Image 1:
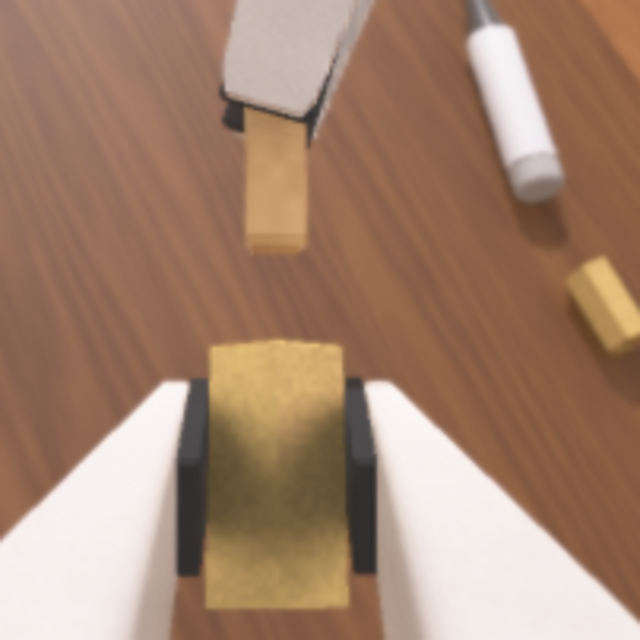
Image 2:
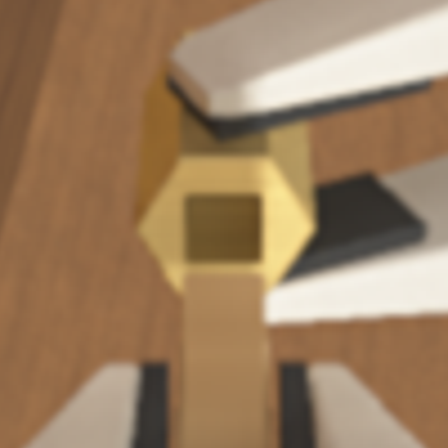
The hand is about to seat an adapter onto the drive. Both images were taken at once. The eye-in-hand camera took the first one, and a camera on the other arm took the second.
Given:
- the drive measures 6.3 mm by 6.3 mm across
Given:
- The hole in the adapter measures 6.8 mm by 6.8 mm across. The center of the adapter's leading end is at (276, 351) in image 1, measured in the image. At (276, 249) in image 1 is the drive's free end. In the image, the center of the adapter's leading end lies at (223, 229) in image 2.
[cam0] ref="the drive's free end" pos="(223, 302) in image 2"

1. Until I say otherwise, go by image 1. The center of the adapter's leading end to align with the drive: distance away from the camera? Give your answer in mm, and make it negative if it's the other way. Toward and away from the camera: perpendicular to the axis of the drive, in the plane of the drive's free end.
0
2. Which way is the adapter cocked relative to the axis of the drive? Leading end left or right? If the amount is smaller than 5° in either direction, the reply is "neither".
neither
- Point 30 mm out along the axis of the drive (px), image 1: (276, 569)
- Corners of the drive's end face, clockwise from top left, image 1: (250, 243), (302, 243), (301, 254), (251, 254)
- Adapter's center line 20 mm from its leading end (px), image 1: (276, 572)
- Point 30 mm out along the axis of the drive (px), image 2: (223, 110)
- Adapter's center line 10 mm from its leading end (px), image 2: (223, 165)
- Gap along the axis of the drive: 10 mm
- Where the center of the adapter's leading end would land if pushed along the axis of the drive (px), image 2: (223, 302)
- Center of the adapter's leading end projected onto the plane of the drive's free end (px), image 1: (276, 249)
